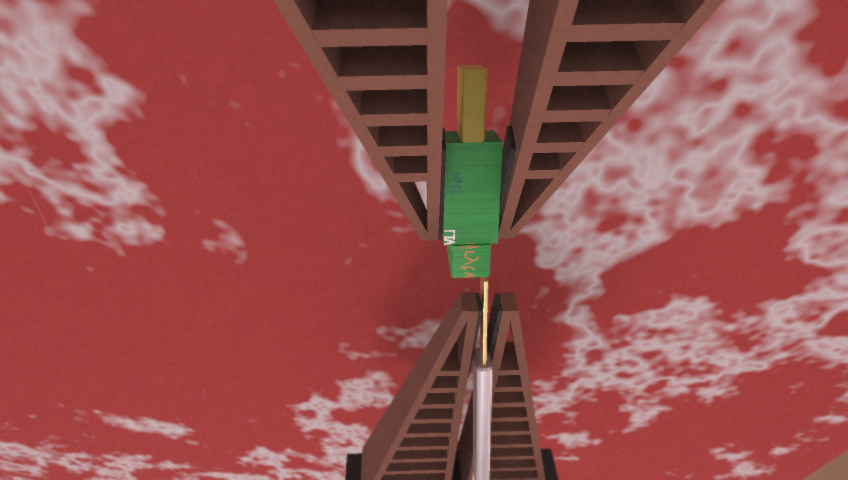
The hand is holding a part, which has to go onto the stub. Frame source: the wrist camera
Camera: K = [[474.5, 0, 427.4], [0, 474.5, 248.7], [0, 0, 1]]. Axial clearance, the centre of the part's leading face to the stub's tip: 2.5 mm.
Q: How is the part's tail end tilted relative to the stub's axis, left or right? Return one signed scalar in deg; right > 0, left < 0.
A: +1
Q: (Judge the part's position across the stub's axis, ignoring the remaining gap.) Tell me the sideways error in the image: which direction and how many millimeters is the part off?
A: Left, 4.3 mm
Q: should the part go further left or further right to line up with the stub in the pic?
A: further right
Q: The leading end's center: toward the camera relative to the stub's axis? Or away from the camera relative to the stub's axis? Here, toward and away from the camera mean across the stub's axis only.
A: Away
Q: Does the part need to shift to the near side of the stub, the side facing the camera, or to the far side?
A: near
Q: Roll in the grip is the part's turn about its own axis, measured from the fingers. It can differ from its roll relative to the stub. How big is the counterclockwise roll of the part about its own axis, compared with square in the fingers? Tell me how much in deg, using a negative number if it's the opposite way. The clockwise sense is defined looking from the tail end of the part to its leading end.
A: 0
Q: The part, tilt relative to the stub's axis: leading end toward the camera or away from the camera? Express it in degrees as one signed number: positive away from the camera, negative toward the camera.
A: -5
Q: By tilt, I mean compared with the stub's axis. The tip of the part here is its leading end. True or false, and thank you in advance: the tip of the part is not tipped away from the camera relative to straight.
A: True
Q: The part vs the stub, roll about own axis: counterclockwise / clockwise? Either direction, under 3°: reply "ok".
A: ok
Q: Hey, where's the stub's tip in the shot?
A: x=484, y=274
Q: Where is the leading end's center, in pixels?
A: x=467, y=264
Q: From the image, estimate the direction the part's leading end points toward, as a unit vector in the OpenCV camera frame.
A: [0.02, 0.91, 0.42]
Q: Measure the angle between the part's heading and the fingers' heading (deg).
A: 32°
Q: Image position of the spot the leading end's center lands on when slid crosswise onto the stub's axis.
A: x=484, y=266
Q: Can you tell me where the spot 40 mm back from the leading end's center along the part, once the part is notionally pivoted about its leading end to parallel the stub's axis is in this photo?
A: x=466, y=105
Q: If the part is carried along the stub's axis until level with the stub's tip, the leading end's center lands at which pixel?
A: x=467, y=272
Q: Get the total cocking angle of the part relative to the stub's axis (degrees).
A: 5°
